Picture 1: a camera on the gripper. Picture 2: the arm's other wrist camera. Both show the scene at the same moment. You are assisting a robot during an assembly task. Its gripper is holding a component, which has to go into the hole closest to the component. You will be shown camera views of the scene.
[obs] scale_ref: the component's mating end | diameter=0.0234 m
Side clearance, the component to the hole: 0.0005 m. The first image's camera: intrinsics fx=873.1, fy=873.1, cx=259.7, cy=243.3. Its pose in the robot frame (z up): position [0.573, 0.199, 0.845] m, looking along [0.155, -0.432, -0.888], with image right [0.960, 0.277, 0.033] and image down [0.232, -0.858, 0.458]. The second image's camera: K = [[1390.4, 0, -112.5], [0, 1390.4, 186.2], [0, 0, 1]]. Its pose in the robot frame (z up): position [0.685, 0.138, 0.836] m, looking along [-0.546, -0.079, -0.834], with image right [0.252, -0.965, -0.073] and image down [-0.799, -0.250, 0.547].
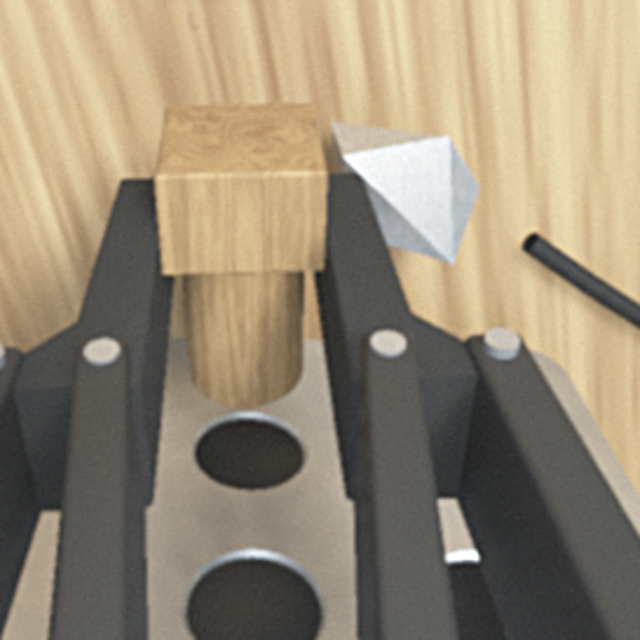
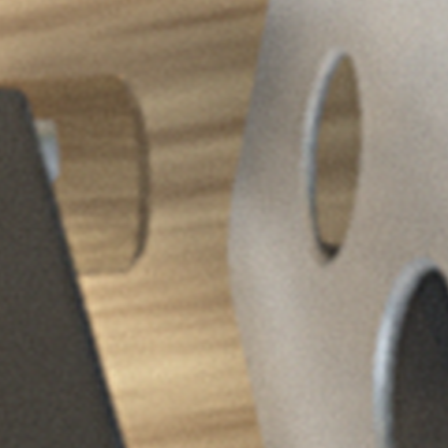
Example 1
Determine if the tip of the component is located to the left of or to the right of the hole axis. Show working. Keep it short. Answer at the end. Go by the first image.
Leading end at x=246, y=373, hole at x=249, y=449
Gap along the axis ≈ 22.8 mm
Pushed straight in, it lands at x=242, y=459
Its miss has a component of 6.8 px to the left
Scale that way ≈ 4.55 px/mm
Offset = 6.8 / 4.55 = 1.5 mm
Final answer: Left
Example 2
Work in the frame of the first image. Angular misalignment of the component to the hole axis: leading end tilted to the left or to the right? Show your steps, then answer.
Leading end at x=246, y=373
50 mm back along its center line: x=240, y=158
If it were straight, that would be at x=257, y=145
The difference has a component of 16.0 px to the left
At about 5.64 px/mm, that's 16.0 / 5.64 = 2.8 mm
Its rear end leans asin(2.8 / 50) = 3° that way, so its leading end points to the right
Final answer: Right
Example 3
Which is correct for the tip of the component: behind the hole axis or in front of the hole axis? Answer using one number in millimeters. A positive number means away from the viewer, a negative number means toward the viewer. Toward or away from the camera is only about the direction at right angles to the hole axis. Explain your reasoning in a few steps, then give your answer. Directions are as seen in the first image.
The first image: leading end at x=246, y=373, hole at x=249, y=449
The second image: leading end at x=134, y=173, hole at x=328, y=156
Let g be the gap along the axis, d the offset away from the first image's camera, and s the offset to the right in the first image
s ≈ -1.5 mm
In the first image it looks 15.1 mm out along the axis: 0.76 g + 0.65 d = 15.1
In the second image it looks 21.5 mm out along the axis: 0.97 g + 0.21 d - 0.14 s = 21.5
Solving: g = 22.7 mm, d = -3.3 mm
Final answer: -3.3
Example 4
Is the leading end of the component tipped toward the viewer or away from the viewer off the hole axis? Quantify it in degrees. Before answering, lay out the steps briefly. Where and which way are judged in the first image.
If it were straight, the component would be seen about 54° from end-on
It's seen about 48° from end-on
Its rear end leans 54 - 48 = 6° toward the viewer, so its leading end points away from the viewer
Final answer: Away, 6°
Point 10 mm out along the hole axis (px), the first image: x=251, y=413
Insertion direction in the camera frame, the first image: [-0.05, 0.89, 0.46]
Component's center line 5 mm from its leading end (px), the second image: x=91, y=175
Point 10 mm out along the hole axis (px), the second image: x=243, y=151
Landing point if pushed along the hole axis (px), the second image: x=331, y=184
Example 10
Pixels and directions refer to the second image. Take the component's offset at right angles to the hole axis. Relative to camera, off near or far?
Near
